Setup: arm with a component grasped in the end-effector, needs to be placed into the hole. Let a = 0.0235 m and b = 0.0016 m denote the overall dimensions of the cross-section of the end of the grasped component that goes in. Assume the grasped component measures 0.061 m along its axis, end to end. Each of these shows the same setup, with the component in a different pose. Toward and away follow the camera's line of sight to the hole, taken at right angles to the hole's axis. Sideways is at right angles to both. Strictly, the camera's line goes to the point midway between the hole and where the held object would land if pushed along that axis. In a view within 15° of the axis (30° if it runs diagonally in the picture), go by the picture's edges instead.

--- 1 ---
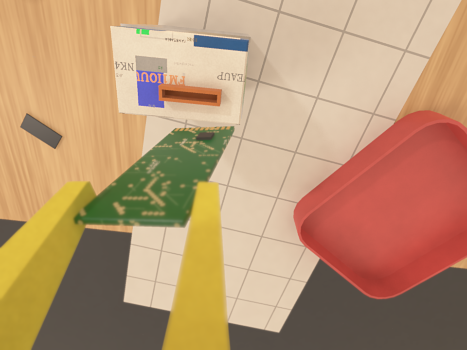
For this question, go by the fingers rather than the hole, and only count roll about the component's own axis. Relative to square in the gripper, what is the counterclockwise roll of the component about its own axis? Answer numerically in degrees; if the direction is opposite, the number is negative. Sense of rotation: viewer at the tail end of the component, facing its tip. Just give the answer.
4
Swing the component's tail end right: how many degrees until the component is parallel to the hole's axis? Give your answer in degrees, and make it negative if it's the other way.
7
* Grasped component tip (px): (204, 129)
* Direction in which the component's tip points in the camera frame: [0.16, -0.44, 0.88]

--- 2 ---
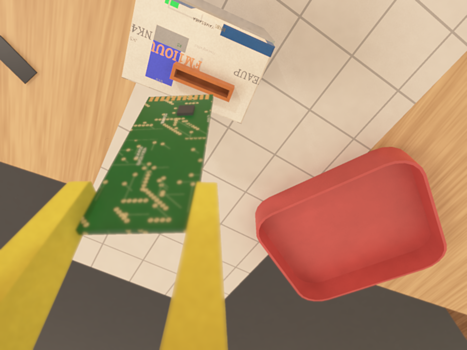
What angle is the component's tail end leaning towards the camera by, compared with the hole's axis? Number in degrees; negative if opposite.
-7
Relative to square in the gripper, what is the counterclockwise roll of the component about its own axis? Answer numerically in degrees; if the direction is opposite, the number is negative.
2
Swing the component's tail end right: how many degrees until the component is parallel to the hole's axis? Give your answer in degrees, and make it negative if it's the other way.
-5
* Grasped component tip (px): (181, 97)
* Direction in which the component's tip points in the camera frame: [0.01, -0.65, 0.76]

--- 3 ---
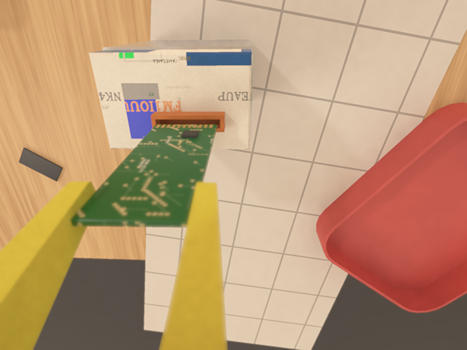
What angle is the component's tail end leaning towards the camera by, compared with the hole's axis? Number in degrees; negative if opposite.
0
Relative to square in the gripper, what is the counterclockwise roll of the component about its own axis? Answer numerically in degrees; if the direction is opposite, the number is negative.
0
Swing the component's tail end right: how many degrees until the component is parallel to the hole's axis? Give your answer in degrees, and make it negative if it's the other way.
0
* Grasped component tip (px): (186, 126)
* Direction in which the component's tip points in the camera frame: [0.03, -0.46, 0.89]

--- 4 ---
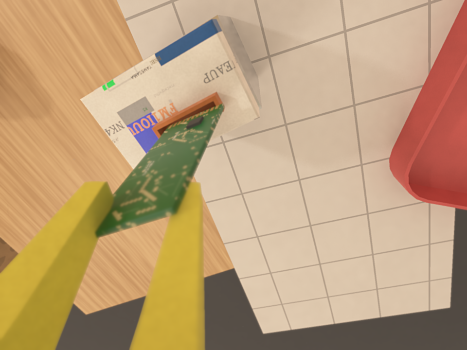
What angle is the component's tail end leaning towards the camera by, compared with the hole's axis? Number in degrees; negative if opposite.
-5
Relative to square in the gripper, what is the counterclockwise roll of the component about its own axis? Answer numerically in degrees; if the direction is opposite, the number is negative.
24
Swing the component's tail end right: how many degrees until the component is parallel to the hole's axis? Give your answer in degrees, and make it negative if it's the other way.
1
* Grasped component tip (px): (196, 116)
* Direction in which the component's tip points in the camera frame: [0.12, -0.53, 0.84]

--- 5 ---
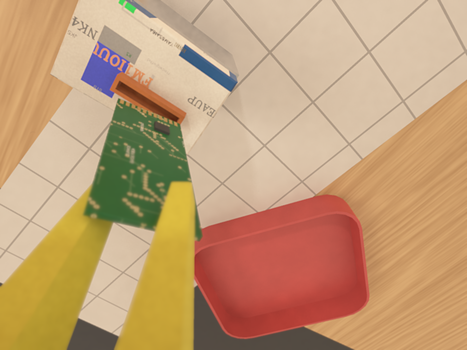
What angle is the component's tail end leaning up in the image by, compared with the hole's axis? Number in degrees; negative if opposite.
-5
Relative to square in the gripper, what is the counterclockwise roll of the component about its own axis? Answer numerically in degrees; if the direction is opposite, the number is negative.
-31
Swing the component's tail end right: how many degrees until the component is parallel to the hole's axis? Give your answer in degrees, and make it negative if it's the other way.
-11
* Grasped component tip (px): (149, 113)
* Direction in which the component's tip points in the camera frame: [-0.23, -0.54, 0.81]

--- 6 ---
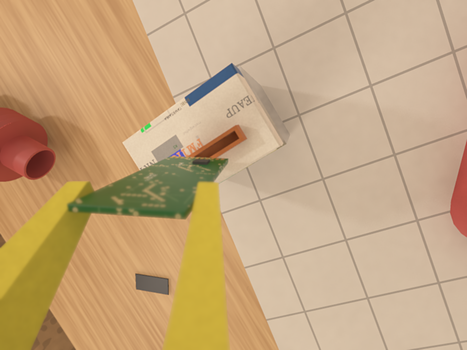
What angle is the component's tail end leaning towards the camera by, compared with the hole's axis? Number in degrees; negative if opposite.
5
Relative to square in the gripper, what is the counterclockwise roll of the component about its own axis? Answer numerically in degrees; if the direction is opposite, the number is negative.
-1
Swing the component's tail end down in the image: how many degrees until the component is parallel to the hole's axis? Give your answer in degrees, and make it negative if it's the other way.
-3
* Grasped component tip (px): (199, 159)
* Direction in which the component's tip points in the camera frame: [0.11, -0.22, 0.97]

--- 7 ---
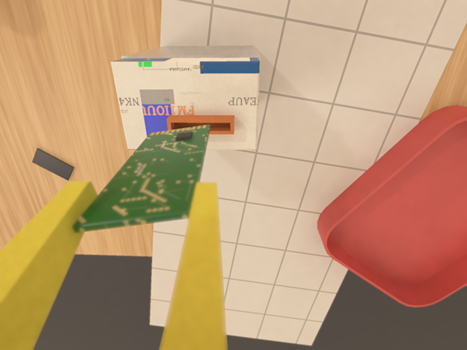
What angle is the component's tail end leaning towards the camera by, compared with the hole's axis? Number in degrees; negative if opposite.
3
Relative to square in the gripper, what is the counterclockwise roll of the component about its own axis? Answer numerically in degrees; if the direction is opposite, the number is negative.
8
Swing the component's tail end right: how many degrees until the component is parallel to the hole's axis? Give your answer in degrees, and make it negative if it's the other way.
-1
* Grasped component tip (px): (180, 130)
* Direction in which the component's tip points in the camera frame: [-0.02, -0.43, 0.90]

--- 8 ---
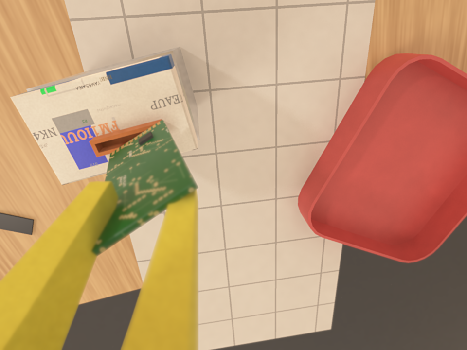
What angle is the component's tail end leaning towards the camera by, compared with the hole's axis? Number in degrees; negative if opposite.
8
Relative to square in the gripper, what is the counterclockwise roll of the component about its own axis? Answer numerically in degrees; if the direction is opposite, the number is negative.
29
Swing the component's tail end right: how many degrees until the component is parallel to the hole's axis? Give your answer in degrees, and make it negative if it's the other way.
-8
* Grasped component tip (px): (137, 137)
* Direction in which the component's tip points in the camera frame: [-0.32, -0.37, 0.87]
